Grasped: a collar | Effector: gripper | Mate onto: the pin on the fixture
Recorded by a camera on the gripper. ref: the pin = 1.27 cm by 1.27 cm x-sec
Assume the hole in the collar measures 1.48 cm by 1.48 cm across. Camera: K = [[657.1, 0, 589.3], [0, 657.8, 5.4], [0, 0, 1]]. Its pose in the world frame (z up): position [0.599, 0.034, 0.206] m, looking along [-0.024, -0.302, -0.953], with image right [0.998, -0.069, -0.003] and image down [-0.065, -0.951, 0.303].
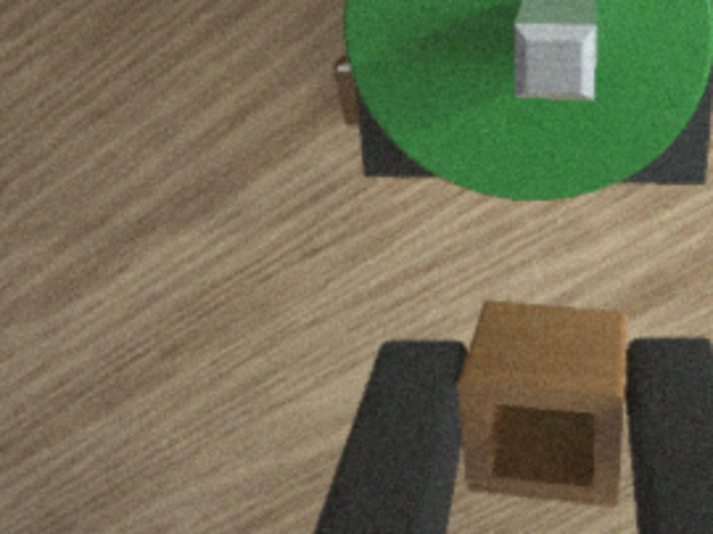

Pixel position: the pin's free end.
(554, 67)
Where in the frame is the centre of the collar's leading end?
(555, 358)
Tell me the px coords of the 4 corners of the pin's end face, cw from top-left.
(526, 40), (582, 41), (581, 93), (526, 91)
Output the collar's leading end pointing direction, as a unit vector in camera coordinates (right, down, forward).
[0.10, -0.36, 0.93]
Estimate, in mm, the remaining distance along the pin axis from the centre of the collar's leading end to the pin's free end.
13 mm
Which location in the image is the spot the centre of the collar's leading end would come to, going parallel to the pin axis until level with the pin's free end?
(559, 299)
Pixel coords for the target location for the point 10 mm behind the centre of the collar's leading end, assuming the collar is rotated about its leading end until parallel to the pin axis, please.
(551, 415)
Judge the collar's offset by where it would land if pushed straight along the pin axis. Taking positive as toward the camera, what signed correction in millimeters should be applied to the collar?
+44 mm
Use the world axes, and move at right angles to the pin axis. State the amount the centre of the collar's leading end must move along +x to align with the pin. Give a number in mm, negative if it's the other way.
3
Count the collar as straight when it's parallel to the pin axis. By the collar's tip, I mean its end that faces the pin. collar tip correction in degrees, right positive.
-5
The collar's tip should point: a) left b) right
a
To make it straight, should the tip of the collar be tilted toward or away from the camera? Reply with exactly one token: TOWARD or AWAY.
AWAY
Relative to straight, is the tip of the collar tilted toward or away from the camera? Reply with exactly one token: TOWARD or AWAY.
TOWARD
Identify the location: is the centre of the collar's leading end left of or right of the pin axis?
right
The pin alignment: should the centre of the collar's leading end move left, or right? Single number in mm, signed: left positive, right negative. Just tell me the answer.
4
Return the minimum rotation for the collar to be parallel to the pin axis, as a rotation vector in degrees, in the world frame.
[-3, 6, 0]
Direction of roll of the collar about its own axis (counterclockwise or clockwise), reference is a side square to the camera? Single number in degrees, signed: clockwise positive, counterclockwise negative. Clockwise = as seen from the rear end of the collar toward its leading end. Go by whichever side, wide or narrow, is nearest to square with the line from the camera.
-8
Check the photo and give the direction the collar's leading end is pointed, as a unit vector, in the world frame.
[0.10, 0.05, -0.99]
